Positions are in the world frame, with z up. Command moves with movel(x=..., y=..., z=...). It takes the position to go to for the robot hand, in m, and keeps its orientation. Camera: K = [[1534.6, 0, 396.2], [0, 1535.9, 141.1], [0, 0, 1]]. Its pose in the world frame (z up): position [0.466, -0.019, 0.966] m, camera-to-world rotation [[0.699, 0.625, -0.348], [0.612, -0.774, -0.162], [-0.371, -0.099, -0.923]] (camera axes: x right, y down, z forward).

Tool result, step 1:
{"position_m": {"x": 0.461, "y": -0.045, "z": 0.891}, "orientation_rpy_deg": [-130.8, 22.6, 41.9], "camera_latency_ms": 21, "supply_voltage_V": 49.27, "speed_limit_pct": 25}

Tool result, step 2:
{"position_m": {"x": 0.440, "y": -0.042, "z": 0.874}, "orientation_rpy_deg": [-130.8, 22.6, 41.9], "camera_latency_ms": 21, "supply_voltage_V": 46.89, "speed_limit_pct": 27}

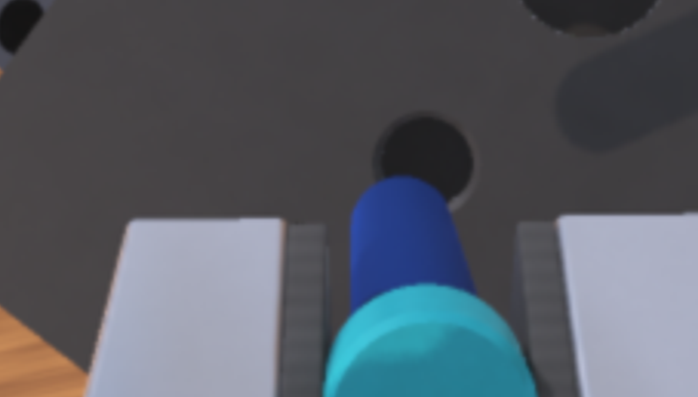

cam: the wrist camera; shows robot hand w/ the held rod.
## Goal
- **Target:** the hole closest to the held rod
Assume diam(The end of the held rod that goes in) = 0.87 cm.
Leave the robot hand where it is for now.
movel(x=0.440, y=-0.042, z=0.874)

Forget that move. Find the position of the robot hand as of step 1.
{"x": 0.461, "y": -0.045, "z": 0.891}

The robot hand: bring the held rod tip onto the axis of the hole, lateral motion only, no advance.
movel(x=0.439, y=-0.039, z=0.874)

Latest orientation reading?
[-130.8, 22.6, 41.9]
